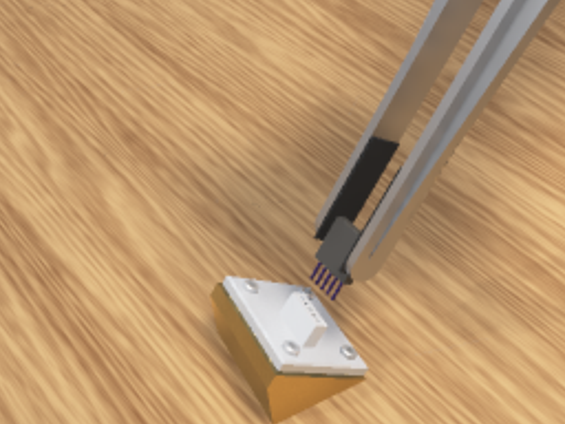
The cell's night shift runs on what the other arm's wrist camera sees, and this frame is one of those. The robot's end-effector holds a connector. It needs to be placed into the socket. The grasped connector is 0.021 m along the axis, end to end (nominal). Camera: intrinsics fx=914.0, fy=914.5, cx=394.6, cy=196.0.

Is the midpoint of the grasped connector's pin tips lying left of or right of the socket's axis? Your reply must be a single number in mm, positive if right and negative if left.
-0.3
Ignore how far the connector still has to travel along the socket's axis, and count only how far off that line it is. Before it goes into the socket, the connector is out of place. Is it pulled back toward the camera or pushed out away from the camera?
Pulled back
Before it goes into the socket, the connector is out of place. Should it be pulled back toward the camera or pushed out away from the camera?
Pushed out
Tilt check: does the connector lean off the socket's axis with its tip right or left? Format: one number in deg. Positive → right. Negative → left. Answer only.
+2.2
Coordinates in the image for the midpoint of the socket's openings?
(310, 309)
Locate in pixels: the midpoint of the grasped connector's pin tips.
(321, 289)
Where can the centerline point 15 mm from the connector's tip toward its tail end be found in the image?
(347, 245)
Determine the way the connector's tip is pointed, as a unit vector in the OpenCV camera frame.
[-0.50, 0.84, 0.21]
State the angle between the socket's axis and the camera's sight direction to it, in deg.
63.9
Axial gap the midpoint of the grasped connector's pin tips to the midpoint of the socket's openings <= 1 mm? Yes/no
no
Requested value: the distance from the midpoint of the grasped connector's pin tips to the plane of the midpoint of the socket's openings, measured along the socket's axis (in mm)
9.4
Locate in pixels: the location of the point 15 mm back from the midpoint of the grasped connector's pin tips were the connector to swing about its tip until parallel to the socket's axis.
(348, 247)
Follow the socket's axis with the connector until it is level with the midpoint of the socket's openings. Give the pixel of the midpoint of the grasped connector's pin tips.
(305, 314)
